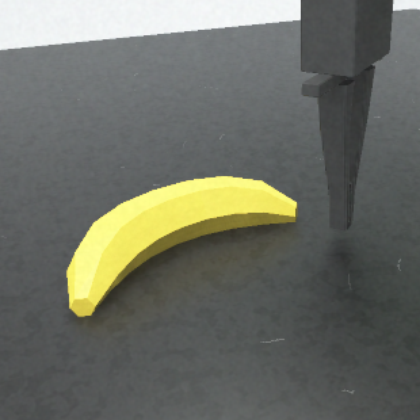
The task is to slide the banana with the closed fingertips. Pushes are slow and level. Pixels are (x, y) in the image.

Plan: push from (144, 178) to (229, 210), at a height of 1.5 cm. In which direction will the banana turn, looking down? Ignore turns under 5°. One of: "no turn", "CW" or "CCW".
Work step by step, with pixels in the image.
In the image, it goes mostly right.
The center of mass is at (173, 224). Projected to the push's height, it's at (172, 220).
The push's line passes above the center of mass.
Pushing right, above the center of mass, turns it clockwise.
Answer: CW
